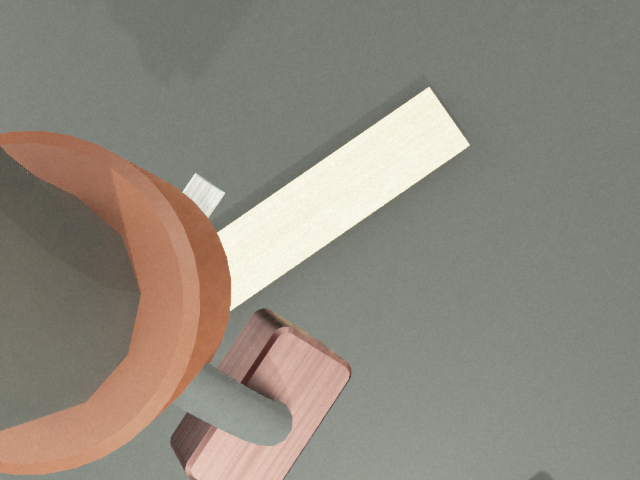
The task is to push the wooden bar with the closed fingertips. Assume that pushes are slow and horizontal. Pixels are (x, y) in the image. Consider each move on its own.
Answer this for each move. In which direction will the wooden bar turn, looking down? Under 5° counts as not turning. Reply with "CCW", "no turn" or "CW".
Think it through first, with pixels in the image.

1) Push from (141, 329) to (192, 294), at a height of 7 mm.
Center of mass: (313, 210)
The line of the push goes through the center of mass.
That leaves almost no lever to turn it.
Answer: no turn

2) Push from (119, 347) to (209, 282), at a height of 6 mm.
Center of mass: (313, 210)
Looking along the push, its line passes 1 mm left of the center of mass.
That leaves almost no lever to turn it.
Answer: no turn

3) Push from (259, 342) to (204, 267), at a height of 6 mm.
Center of mass: (313, 210)
Looking along the push, its line passes 74 mm left of the center of mass.
Pushing on the left turns it clockwise.
Answer: CW

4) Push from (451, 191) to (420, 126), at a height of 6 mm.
Center of mass: (313, 210)
Looking along the push, its line passes 81 mm right of the center of mass.
Pushing on the right turns it counterclockwise.
Answer: CCW

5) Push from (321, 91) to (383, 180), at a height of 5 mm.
Center of mass: (313, 210)
Looking along the push, its line passes 45 mm left of the center of mass.
Pushing on the left turns it clockwise.
Answer: CW

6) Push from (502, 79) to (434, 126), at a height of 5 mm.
Center of mass: (313, 210)
The line of the push goes through the center of mass.
That leaves almost no lever to turn it.
Answer: no turn
